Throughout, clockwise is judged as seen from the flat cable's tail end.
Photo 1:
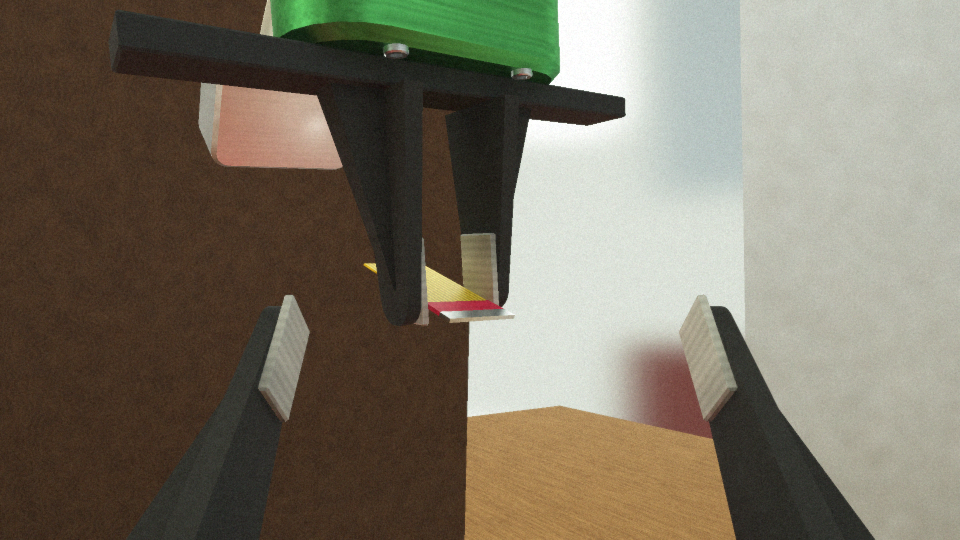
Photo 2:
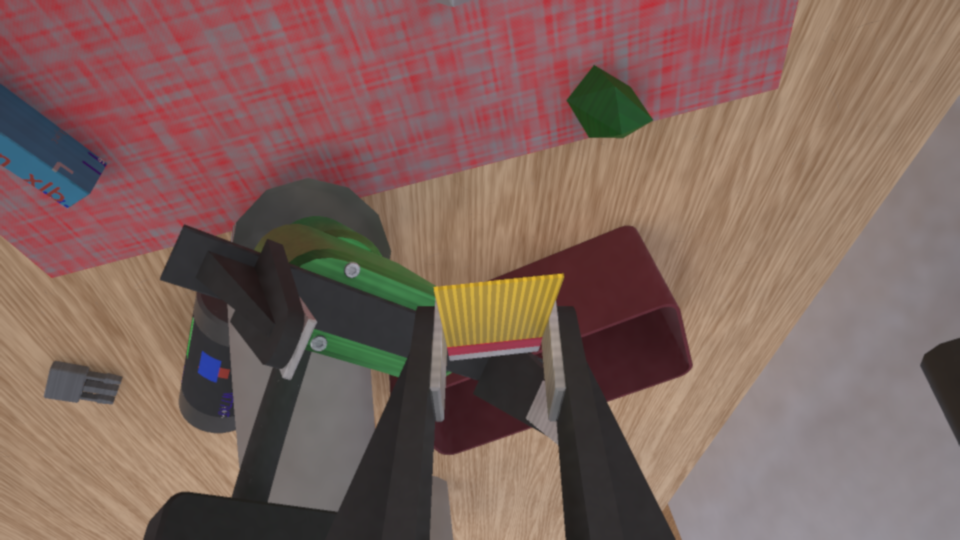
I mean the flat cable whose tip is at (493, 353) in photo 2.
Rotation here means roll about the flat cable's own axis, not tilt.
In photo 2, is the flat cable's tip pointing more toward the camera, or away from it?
Away
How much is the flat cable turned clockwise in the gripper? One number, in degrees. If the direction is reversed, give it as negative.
-6
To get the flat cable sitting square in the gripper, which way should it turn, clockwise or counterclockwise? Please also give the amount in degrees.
Clockwise, 6 deg
